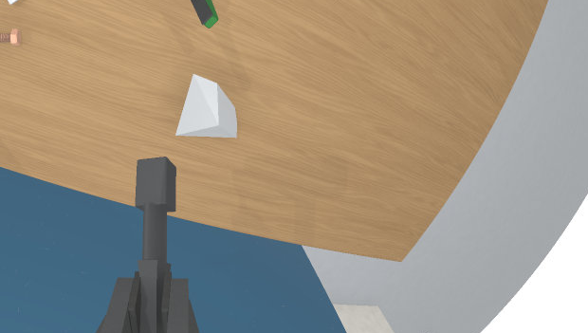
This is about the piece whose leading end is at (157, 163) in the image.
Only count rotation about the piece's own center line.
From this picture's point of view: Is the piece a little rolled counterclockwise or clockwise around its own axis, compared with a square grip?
counterclockwise
